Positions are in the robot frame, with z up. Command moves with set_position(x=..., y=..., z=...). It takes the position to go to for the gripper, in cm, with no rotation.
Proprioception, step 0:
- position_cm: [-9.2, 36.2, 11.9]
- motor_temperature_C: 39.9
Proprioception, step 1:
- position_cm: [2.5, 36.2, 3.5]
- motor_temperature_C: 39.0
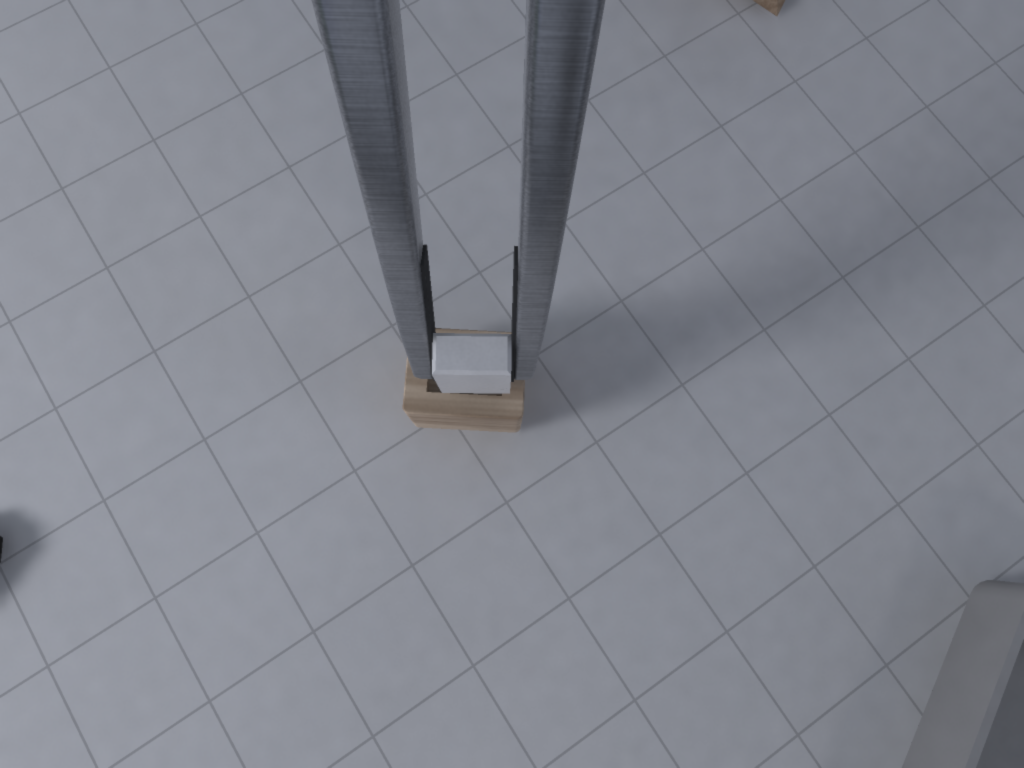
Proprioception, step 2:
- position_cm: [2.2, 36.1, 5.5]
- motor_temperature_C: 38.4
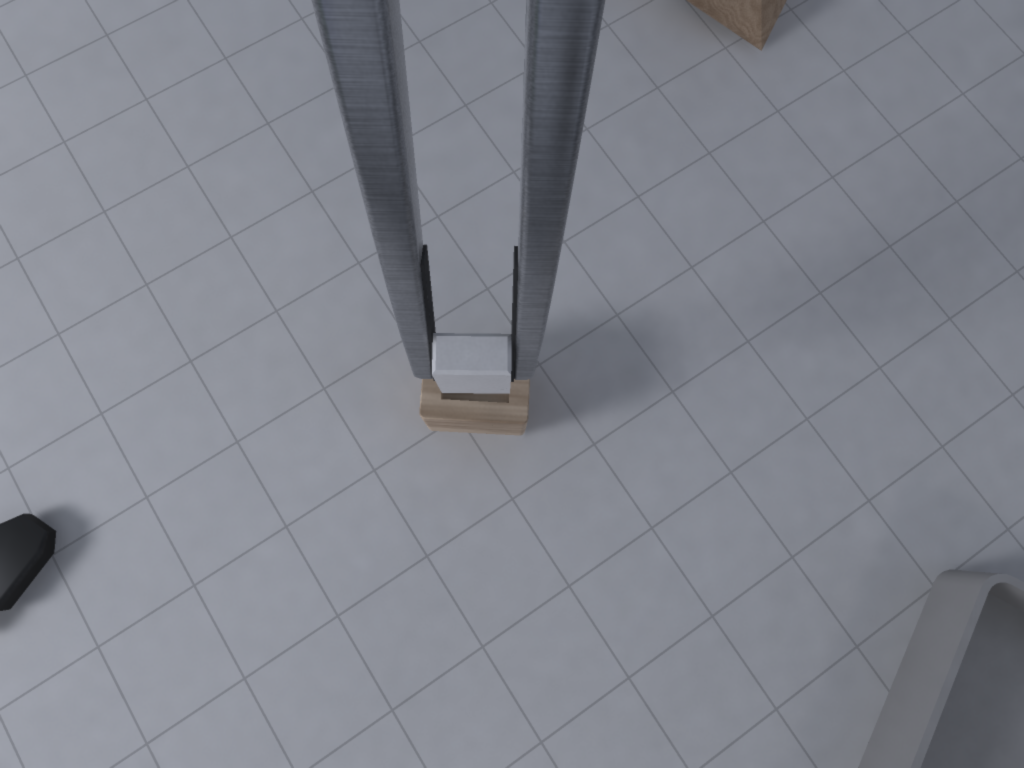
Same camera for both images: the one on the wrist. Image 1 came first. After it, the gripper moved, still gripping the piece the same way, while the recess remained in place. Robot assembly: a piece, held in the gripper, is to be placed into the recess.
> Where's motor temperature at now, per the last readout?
38.4 C
